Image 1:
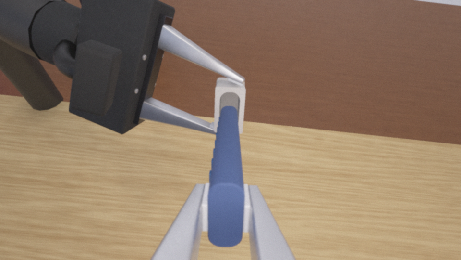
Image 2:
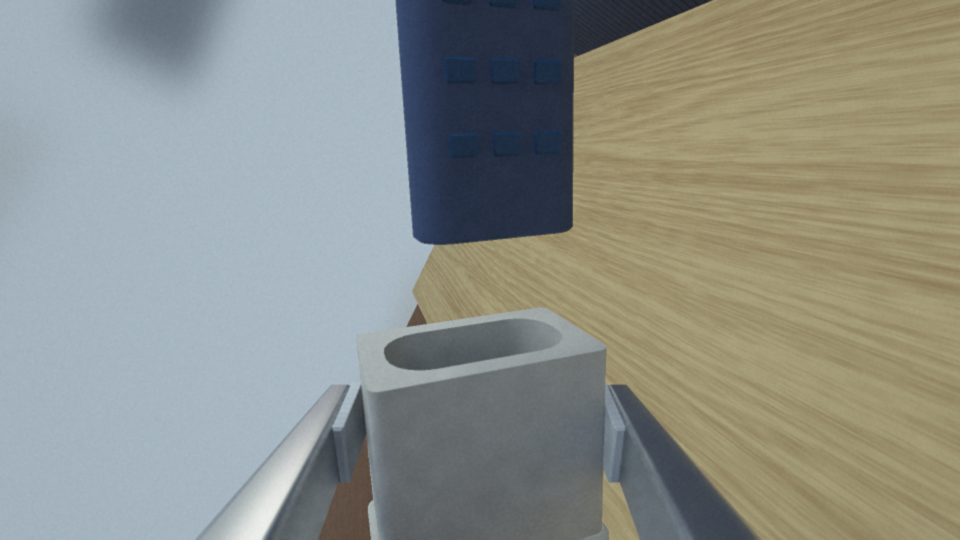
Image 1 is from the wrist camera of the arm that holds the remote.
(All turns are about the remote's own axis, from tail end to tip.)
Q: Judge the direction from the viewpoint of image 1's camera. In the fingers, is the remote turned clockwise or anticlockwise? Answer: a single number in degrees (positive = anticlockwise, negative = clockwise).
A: 0
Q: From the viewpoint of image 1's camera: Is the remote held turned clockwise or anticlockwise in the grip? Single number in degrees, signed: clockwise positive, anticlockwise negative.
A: 0
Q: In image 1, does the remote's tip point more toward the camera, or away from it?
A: away
